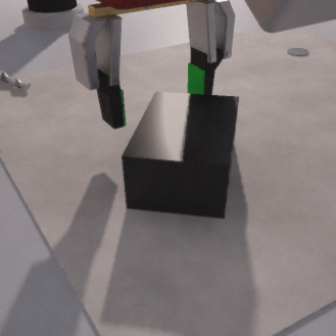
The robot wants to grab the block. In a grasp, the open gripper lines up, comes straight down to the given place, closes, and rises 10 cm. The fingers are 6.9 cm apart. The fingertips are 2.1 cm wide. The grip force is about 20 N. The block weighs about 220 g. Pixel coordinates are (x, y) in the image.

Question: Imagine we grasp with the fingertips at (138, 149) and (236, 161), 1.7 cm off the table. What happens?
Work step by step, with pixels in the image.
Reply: Way in: clear.
The fingers overlap it by 2.1 cm from their tips.
Width at the pads: 6.4 cm
Once gripped, the pads press on it about 5° from head-on.
Weight: about 220 g
Center of mass: (186, 148), 0.5 cm horizontally from the middle of where it's gripped
The pads can hold that.
Answer: It's held firmly, and lifts cleanly.
